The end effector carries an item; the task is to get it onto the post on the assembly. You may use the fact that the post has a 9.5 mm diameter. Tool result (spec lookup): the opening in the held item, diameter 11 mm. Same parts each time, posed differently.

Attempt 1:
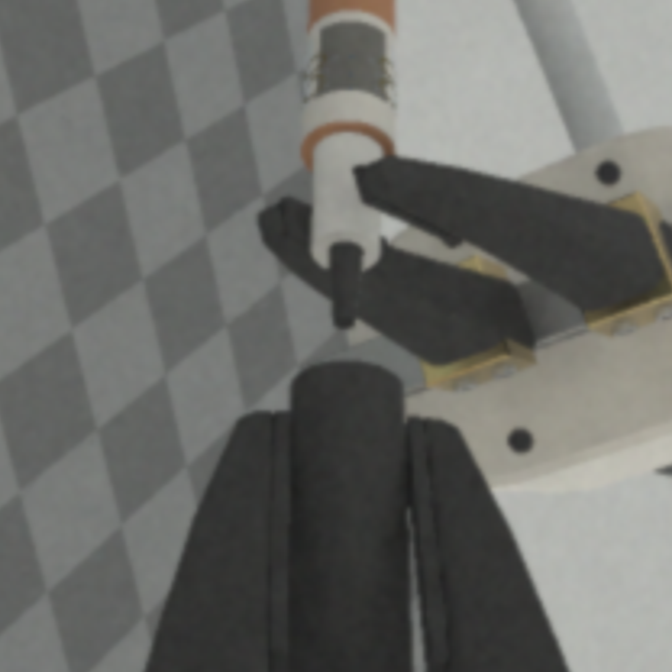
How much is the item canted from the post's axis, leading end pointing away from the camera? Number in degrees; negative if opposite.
-5

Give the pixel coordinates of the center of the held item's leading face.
x=346, y=386

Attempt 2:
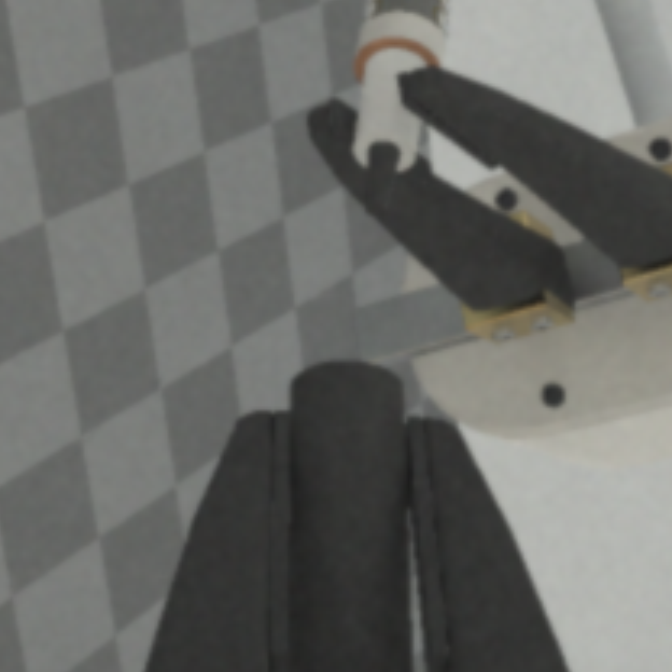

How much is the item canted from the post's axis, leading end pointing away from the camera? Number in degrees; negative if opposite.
-6

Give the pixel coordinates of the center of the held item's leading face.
x=346, y=386

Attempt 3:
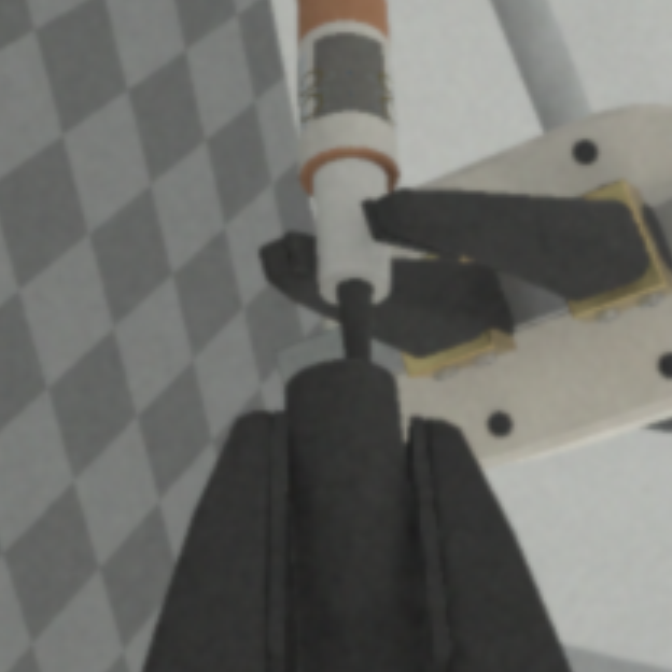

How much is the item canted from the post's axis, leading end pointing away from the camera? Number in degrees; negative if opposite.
1

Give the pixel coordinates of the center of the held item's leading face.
x=340, y=387

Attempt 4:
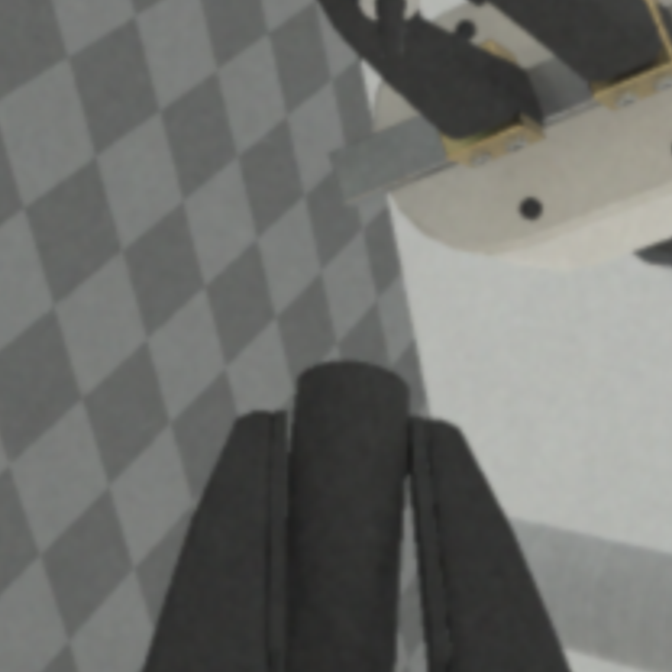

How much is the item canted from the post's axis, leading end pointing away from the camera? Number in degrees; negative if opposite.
0

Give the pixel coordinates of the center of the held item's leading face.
x=353, y=386

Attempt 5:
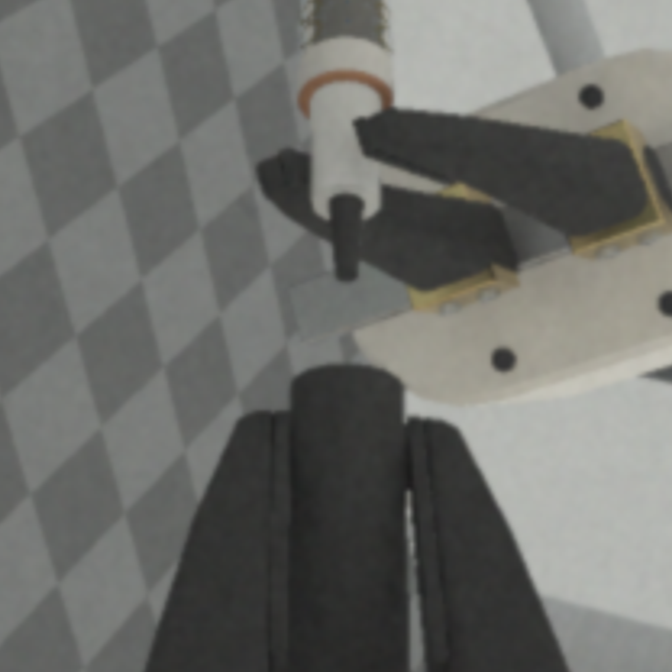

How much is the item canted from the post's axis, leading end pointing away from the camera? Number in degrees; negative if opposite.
-5

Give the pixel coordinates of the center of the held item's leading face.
x=347, y=385
